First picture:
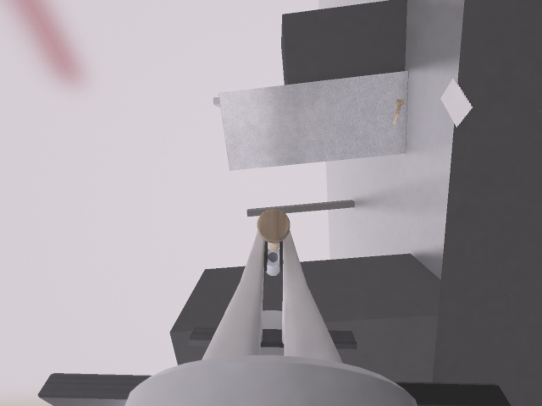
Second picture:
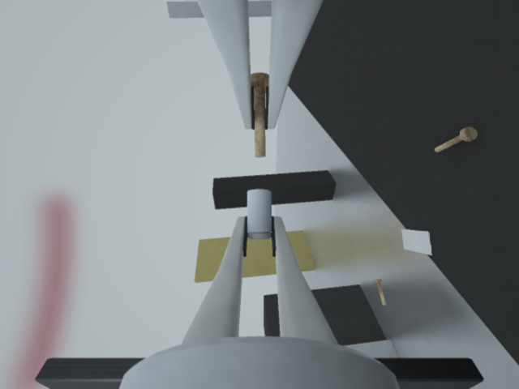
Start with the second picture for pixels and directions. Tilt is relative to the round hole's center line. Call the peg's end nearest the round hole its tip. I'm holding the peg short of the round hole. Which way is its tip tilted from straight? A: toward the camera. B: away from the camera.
B
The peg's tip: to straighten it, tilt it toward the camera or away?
Toward, by 8°.
